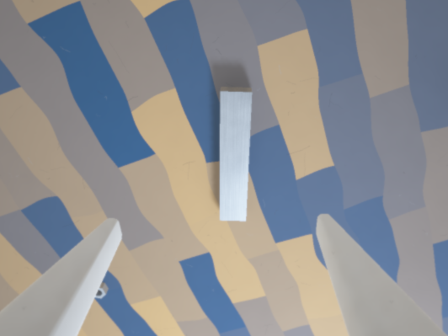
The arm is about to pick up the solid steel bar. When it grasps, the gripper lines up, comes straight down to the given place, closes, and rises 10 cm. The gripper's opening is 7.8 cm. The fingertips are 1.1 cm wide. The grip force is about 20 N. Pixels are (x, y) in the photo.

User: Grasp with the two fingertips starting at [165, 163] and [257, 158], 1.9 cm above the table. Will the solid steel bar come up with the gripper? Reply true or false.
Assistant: false
